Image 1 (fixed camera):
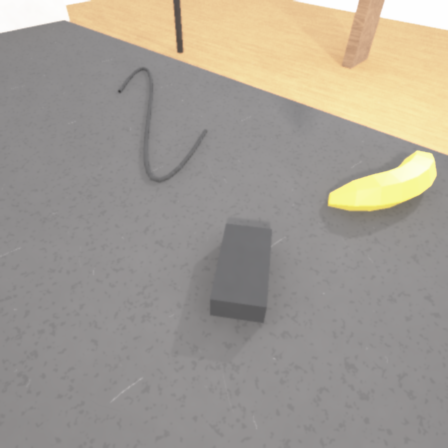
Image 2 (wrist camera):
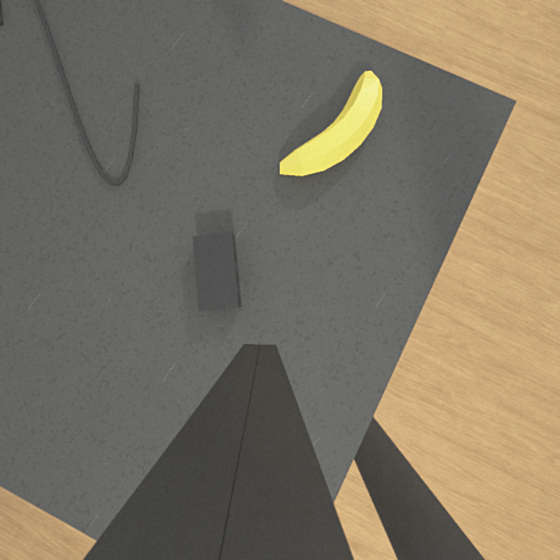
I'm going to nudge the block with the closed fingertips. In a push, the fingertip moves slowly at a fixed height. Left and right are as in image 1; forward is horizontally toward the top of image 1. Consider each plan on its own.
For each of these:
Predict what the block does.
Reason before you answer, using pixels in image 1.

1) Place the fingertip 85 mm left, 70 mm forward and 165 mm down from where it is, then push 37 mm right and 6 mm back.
Center of mass: (243, 269)
Path: (184, 257) to (234, 263)
The line of the push goes through the center of mass.
That leaves almost no lever to turn it.
Answer: It slides along with almost no turn.

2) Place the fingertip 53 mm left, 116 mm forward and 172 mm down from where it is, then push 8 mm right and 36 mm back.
Center of mass: (243, 269)
Path: (226, 220) to (236, 252)
The line of the push goes through the center of mass.
That leaves almost no lever to turn it.
Answer: It slides along with almost no turn.
